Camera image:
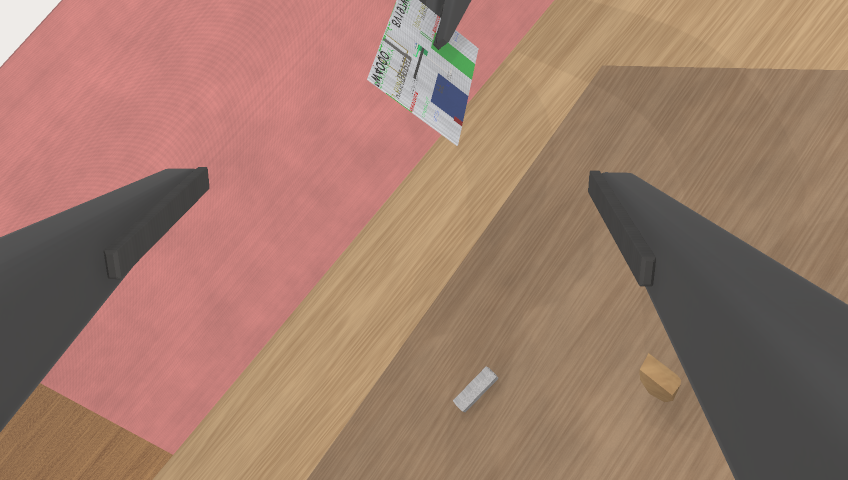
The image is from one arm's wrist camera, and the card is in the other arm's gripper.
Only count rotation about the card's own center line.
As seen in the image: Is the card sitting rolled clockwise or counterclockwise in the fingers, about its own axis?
Counterclockwise
